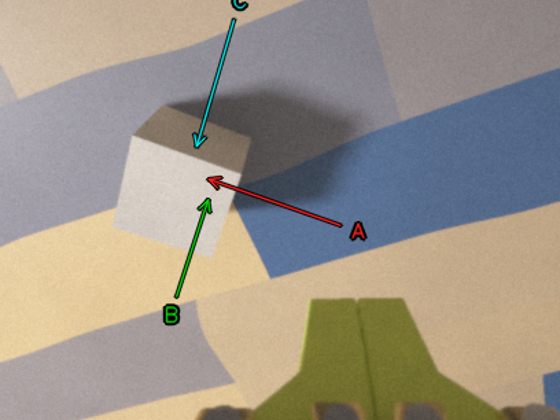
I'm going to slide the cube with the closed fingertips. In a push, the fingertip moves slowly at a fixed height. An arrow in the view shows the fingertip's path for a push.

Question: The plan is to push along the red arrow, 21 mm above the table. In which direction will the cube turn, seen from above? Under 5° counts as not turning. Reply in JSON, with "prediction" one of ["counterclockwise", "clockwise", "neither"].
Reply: {"prediction": "counterclockwise"}

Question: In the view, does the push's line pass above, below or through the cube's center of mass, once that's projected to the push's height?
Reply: Above it

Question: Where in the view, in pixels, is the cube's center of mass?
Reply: [186, 179]

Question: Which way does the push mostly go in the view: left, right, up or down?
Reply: left

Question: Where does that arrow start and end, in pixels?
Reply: From [340, 225] to [208, 179]
